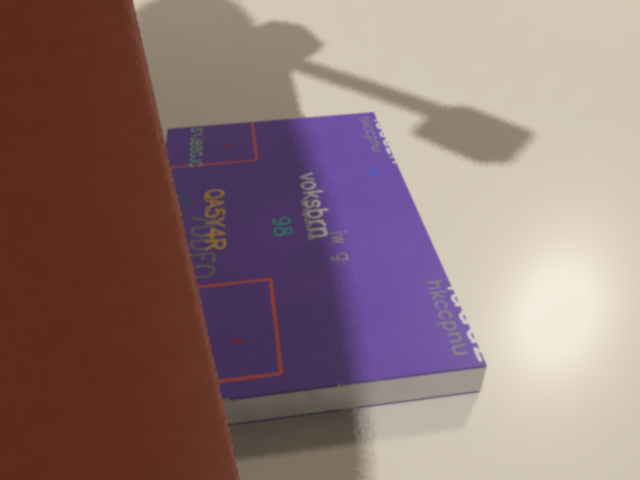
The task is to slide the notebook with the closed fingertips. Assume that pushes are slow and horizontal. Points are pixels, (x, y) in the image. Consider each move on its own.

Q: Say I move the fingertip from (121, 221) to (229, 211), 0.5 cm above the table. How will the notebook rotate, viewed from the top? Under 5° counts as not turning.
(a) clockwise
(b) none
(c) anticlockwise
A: a

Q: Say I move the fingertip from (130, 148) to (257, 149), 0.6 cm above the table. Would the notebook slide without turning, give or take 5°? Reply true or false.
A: false

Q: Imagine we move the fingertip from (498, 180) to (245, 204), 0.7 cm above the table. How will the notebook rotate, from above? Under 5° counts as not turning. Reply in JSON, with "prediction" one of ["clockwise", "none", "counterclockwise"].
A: {"prediction": "counterclockwise"}

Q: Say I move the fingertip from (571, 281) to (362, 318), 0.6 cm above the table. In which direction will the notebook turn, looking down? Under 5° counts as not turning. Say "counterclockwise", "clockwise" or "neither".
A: clockwise

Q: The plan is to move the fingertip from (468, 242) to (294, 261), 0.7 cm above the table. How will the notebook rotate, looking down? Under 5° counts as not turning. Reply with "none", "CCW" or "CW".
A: CW

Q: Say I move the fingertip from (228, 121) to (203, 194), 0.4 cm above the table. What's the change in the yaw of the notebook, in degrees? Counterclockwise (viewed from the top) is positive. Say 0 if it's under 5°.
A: 18

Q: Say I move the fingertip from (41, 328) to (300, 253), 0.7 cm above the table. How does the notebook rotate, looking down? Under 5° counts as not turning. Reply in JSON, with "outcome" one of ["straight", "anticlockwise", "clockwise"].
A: {"outcome": "anticlockwise"}

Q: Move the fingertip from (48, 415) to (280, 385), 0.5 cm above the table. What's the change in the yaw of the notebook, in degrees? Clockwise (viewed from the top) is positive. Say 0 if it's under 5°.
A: -22

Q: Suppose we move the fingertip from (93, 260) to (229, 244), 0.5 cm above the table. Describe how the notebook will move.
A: It slides along with almost no turn.

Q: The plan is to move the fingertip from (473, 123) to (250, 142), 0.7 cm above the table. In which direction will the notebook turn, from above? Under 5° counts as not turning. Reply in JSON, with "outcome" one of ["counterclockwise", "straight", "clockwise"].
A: {"outcome": "counterclockwise"}

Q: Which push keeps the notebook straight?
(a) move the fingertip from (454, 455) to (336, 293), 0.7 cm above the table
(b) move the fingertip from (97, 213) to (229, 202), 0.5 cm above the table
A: (a)
